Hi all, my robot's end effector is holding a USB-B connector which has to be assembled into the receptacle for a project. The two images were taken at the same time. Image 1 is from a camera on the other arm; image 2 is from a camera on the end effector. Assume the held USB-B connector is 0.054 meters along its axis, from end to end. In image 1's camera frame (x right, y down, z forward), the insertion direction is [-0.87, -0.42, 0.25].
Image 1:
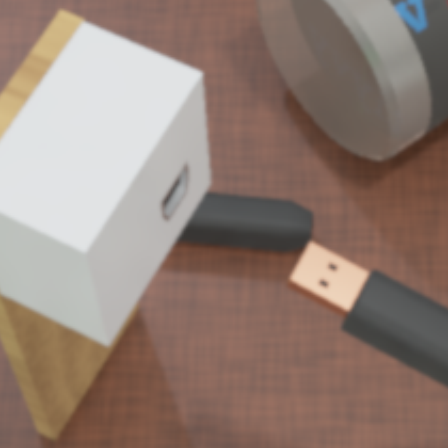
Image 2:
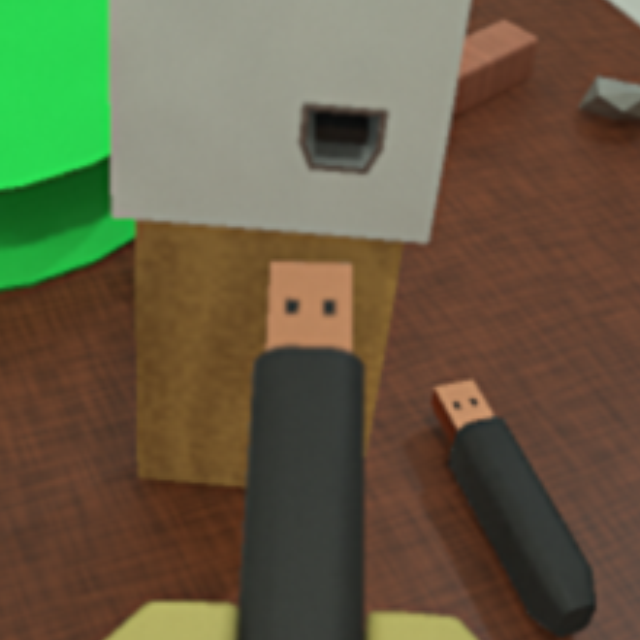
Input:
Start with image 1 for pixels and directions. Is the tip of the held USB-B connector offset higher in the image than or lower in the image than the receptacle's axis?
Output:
lower

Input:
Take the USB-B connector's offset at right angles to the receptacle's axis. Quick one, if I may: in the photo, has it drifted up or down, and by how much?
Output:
Down, 2.8 mm

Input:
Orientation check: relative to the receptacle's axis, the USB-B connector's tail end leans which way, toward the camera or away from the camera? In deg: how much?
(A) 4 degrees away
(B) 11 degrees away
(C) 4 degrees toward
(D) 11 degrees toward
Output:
B

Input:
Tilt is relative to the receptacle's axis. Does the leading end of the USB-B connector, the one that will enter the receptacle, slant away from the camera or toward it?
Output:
toward

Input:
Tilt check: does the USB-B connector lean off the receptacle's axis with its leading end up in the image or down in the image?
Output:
up

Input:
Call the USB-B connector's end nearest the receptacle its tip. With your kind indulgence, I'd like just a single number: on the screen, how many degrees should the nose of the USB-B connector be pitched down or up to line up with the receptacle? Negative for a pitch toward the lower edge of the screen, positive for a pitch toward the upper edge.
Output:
-4°

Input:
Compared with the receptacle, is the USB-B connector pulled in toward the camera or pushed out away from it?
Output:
Pulled in

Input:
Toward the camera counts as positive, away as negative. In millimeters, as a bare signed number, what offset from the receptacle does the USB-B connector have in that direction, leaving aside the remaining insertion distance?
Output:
1.2

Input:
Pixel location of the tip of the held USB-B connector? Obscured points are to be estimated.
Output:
(296, 266)

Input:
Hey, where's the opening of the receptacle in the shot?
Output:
(175, 194)

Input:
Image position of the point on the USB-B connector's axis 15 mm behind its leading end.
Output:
(370, 306)

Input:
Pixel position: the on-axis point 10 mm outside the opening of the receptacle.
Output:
(223, 216)

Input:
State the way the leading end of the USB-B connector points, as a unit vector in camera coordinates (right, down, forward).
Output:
[-0.88, -0.48, 0.06]

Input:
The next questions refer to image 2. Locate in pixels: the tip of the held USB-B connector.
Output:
(310, 284)

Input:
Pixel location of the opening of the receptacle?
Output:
(341, 139)

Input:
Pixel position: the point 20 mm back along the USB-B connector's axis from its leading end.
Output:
(306, 455)

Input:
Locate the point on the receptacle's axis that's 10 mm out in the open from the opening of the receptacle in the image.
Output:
(341, 189)

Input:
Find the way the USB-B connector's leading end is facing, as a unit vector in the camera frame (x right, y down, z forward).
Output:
[0.06, -0.80, 0.60]

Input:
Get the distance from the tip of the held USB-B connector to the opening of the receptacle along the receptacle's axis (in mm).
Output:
26.5

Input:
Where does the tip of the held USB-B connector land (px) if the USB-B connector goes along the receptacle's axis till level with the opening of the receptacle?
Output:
(315, 138)

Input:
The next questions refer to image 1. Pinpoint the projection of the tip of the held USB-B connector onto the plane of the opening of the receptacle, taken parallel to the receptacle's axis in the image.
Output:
(167, 207)

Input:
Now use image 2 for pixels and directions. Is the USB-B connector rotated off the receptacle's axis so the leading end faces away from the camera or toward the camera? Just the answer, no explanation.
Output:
toward

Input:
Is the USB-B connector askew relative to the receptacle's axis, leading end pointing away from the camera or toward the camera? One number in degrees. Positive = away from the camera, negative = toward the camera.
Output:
-11

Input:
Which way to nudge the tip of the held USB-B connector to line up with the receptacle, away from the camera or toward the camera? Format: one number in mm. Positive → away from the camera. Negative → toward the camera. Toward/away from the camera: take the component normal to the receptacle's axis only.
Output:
0.1
